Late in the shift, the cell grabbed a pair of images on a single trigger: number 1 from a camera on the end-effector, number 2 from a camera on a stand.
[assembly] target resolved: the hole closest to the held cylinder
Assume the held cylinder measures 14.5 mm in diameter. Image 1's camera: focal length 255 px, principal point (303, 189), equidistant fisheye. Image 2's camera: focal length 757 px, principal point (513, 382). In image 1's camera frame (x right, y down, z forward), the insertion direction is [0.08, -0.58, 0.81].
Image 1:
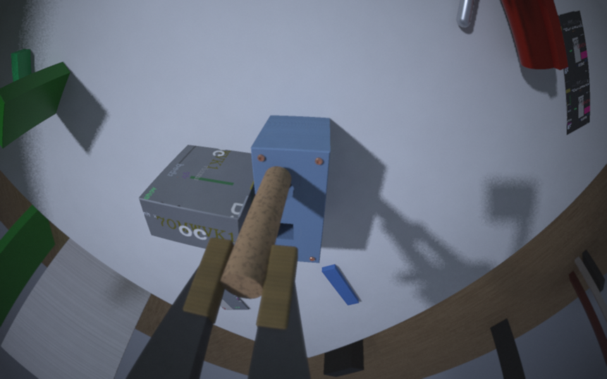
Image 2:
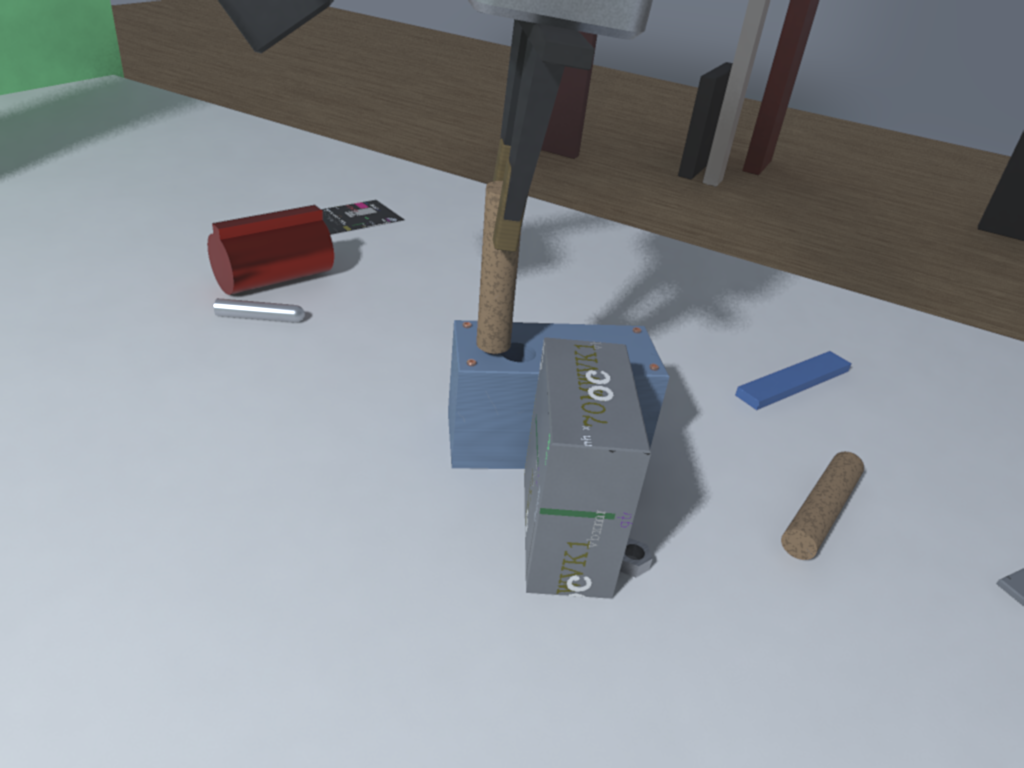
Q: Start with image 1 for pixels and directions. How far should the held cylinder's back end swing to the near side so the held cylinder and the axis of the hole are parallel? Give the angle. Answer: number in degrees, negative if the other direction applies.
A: -1
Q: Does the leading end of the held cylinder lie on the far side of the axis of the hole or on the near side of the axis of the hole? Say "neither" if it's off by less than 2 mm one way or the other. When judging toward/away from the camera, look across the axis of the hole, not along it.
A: Near side
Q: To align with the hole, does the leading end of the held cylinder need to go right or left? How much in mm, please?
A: Right, 3.3 mm
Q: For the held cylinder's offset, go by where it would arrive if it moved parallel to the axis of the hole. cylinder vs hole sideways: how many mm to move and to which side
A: 3.3 mm, right
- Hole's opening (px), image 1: (280, 190)
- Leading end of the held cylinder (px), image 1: (277, 178)
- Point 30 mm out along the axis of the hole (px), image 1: (270, 226)
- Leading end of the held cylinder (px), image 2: (493, 343)
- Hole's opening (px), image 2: (517, 352)
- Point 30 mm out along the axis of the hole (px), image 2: (525, 290)
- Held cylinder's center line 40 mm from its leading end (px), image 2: (500, 257)
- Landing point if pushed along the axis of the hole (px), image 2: (492, 352)
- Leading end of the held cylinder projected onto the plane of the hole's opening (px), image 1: (279, 174)
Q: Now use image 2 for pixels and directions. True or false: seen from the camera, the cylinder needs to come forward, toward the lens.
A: False
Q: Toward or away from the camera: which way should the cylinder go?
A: Away from the camera
